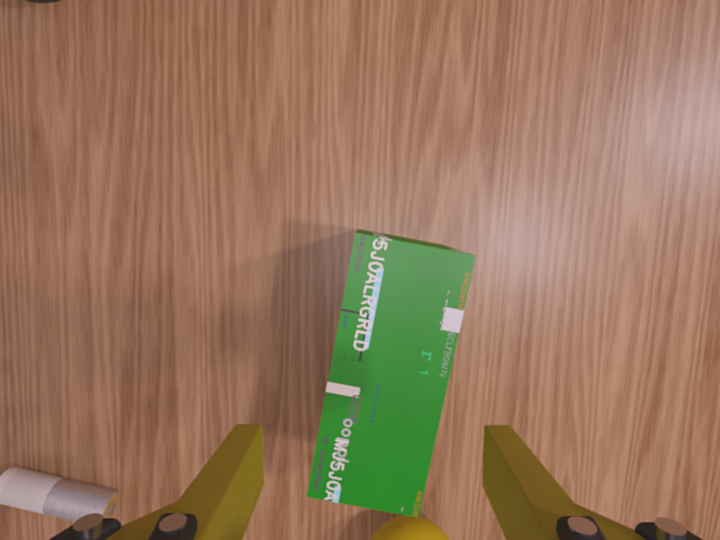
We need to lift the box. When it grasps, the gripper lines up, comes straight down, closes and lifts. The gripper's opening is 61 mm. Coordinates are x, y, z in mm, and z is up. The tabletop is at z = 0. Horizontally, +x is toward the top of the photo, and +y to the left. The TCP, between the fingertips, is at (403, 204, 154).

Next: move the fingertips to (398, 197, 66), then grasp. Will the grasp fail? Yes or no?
No
